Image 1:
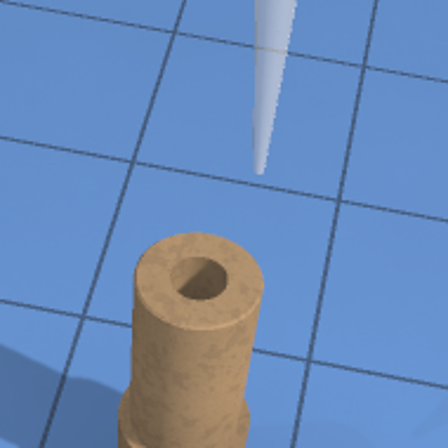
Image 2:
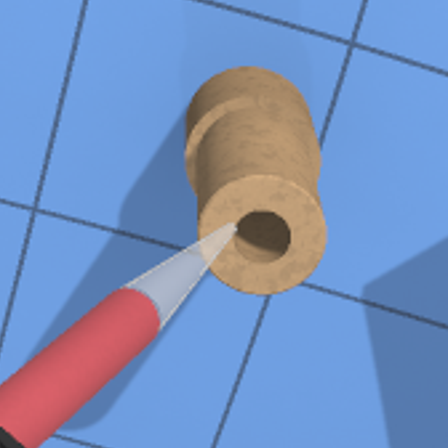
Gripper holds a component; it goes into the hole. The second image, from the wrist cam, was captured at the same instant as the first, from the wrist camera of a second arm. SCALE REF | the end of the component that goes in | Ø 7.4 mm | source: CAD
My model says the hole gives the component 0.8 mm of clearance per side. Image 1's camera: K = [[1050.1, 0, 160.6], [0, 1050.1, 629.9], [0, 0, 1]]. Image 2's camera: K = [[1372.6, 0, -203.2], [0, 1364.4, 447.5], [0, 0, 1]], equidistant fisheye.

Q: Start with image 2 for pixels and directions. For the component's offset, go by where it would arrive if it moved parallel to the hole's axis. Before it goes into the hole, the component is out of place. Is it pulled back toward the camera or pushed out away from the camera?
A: Pulled back
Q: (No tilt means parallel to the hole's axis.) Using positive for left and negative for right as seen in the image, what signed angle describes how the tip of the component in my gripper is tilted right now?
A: -23°
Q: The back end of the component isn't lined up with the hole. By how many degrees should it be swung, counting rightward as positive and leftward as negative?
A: +23°
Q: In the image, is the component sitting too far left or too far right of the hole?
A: Left
